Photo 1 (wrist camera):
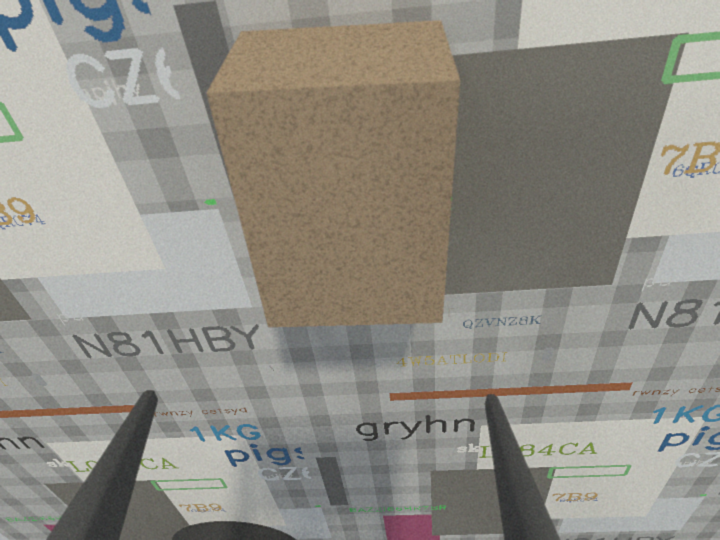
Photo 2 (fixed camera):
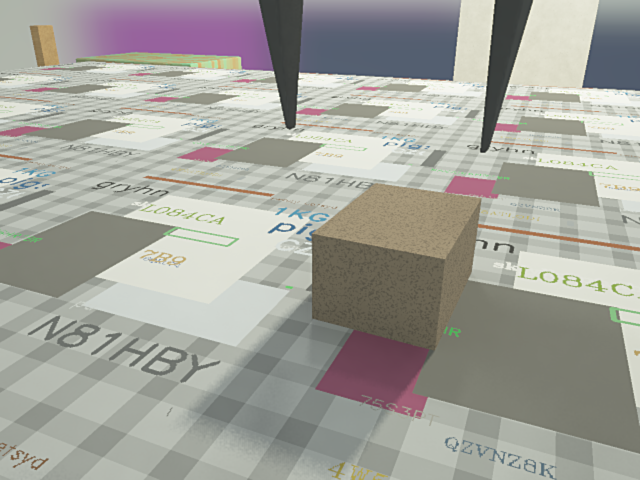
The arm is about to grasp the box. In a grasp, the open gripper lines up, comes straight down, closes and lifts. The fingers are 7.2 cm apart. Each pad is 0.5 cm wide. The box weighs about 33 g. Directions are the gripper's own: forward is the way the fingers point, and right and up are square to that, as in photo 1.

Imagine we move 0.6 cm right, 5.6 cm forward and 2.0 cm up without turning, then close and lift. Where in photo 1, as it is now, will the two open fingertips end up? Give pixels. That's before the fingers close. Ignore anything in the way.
(220, 178) and (484, 180)

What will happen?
It's held firmly, and lifts cleanly.

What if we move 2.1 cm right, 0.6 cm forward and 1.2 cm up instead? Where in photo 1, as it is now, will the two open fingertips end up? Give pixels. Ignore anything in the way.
(250, 340) and (593, 344)

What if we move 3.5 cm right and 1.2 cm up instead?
(310, 361) and (668, 366)
